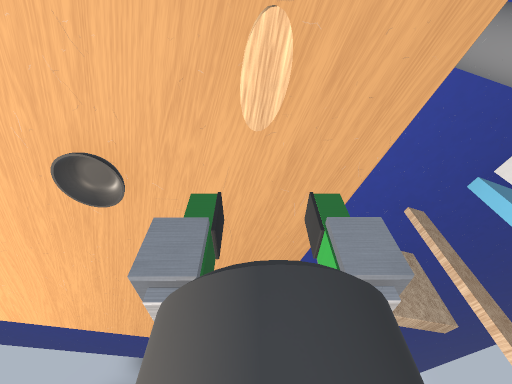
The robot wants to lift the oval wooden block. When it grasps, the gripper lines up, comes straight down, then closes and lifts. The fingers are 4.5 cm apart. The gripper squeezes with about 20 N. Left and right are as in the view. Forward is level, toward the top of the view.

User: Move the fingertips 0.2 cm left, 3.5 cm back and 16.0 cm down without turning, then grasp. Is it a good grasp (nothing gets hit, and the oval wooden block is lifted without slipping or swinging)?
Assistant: No.

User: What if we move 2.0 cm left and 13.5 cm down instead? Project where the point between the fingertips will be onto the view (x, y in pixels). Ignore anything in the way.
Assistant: (238, 112)

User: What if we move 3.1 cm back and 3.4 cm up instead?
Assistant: (266, 296)

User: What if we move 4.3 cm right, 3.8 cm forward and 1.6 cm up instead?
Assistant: (380, 160)

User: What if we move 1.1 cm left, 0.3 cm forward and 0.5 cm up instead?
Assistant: (244, 207)
